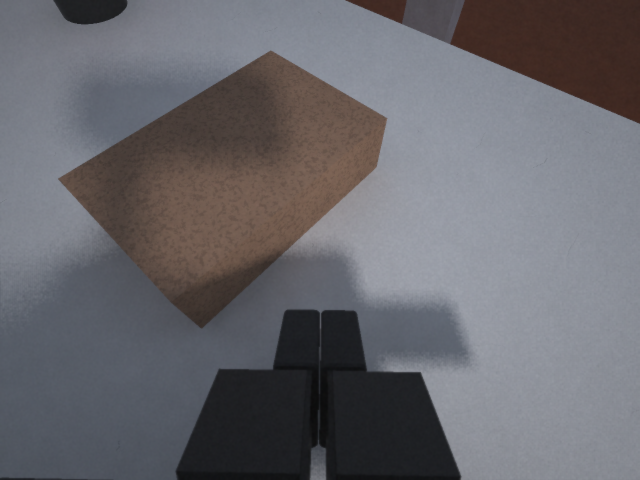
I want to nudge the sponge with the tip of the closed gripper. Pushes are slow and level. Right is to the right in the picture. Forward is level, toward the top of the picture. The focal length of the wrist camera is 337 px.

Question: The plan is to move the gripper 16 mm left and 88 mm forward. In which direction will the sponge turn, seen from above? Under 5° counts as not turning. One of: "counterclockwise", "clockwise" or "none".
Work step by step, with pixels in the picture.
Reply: The push goes from [320, 346] to [280, 127].
In the picture, it goes mostly up.
The center of mass is at [240, 172]. Projected to the push's height, it's at [237, 163].
The push's line passes right of the center of mass.
Pushing up, right of the center of mass, turns it counterclockwise.
Answer: counterclockwise

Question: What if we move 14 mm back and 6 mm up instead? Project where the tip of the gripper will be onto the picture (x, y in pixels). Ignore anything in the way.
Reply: [320, 399]

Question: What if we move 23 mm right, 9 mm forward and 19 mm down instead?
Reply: [385, 330]

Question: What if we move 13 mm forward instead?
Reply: [320, 301]

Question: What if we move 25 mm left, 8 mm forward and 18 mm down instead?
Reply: [245, 332]
